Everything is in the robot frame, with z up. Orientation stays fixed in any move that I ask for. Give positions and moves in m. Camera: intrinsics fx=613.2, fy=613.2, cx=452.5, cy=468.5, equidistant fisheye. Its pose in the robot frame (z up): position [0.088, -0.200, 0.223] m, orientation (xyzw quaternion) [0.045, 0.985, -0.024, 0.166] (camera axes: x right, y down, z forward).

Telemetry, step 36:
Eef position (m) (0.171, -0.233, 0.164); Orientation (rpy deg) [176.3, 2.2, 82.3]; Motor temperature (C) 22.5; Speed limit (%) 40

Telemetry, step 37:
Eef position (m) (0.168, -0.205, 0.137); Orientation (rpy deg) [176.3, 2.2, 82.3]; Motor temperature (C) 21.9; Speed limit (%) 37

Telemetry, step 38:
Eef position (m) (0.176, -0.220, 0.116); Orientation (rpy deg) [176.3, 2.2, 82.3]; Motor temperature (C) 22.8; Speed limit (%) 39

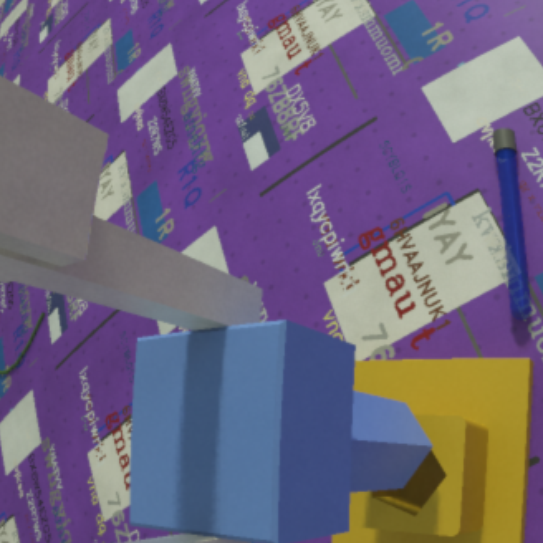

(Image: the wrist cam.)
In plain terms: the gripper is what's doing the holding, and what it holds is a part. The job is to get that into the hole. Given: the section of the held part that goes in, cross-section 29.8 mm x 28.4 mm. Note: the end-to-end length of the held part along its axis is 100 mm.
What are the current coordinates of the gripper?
(0.176, -0.220, 0.116)
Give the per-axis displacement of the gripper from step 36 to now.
(0.005, 0.013, -0.048)
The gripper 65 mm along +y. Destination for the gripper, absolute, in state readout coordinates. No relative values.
(0.176, -0.155, 0.116)
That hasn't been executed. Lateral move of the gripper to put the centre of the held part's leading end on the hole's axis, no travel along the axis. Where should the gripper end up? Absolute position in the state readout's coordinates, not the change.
(0.177, -0.211, 0.116)
